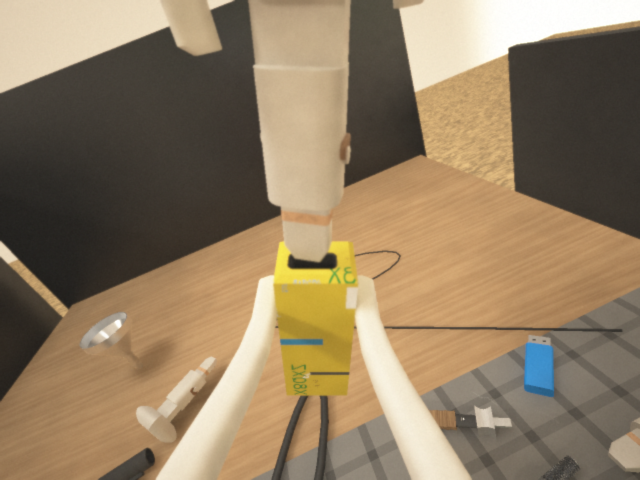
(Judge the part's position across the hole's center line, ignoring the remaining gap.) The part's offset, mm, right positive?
-1 mm
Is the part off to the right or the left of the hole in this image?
The left
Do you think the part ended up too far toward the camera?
Yes
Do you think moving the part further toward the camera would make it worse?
Yes
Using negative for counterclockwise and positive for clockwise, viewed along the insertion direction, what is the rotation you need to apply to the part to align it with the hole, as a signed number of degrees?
-13°
